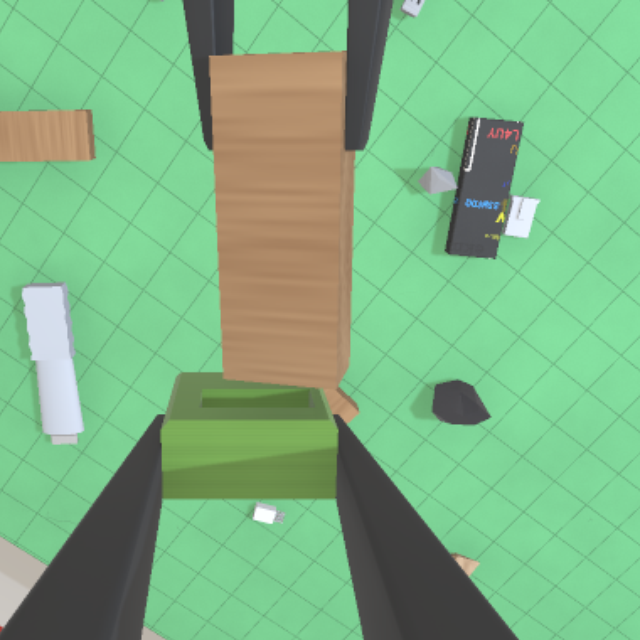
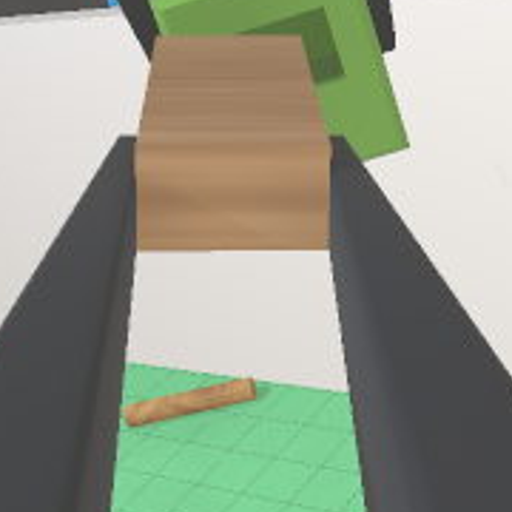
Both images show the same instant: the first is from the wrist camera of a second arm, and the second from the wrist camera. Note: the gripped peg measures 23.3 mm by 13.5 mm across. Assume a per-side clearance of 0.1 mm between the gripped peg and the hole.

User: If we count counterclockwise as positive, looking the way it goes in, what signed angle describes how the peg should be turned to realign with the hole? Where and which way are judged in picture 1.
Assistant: 18.5°
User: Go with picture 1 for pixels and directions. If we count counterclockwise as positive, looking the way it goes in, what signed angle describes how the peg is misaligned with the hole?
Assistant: -18.5°
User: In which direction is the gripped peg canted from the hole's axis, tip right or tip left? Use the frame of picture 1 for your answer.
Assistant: right
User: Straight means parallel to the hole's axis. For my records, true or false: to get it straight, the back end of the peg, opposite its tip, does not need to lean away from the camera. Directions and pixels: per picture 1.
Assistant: False
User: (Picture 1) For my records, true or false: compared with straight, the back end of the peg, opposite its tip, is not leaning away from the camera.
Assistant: True
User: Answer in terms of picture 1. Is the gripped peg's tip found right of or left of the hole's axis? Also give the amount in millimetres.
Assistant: right, 6.3 mm
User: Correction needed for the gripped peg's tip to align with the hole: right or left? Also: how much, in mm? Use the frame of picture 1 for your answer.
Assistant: left, 6.3 mm
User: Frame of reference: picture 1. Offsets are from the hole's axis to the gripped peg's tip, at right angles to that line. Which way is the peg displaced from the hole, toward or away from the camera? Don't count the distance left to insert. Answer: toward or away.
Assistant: toward
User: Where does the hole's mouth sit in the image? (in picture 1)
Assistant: (256,398)
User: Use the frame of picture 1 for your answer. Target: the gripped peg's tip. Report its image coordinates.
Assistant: (287,372)
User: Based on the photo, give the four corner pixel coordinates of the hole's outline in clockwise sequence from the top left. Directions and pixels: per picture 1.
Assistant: (202,389), (309,389), (315,407), (199,407)
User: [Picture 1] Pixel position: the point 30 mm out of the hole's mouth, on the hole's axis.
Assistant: (257,254)
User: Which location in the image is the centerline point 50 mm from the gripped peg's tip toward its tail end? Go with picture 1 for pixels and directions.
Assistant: (285,114)
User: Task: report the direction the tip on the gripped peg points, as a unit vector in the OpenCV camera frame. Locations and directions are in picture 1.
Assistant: [0.03, 0.91, 0.41]
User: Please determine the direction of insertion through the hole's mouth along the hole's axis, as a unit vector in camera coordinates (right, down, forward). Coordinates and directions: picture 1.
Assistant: [0.00, 0.96, 0.30]
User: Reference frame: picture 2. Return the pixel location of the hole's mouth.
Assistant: (267,64)
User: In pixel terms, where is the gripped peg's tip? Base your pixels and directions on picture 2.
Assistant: (228,75)
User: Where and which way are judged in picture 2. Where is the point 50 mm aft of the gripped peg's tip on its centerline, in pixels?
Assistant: (232,172)
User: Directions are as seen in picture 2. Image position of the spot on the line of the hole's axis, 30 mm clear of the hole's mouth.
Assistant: (276,136)
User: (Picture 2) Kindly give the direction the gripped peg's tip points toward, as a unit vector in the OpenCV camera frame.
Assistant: [-0.03, -0.29, 0.96]
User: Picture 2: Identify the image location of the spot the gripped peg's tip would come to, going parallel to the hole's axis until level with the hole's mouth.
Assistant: (227,61)
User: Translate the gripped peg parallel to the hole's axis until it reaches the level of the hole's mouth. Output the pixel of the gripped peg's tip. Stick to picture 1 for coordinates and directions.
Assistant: (286,401)
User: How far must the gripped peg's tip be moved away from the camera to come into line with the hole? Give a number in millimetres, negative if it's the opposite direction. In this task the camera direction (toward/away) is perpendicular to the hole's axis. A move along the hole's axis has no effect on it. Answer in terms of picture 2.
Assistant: 1.0
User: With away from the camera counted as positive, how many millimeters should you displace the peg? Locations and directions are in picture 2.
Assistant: 1.0 mm
